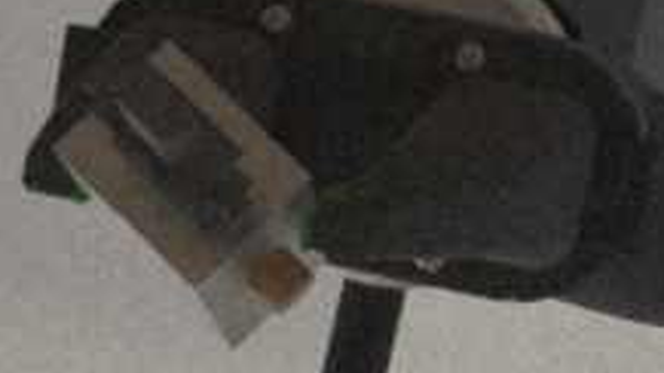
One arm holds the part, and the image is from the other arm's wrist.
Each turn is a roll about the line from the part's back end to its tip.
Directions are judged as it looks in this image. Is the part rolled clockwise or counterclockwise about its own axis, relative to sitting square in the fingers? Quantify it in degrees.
clockwise, 31°

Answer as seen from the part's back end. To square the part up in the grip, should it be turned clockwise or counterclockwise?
clockwise

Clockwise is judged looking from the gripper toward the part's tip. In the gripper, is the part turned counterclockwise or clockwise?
counterclockwise
